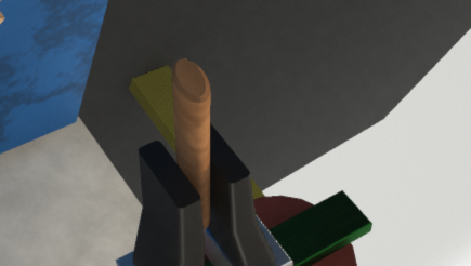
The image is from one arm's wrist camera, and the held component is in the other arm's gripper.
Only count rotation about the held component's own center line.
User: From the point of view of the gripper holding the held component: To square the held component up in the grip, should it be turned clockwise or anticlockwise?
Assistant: clockwise
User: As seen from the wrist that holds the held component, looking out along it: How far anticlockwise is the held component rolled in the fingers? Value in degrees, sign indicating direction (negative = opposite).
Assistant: 8.5
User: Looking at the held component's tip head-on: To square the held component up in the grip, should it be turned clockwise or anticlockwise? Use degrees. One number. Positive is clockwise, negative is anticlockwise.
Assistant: -8.5
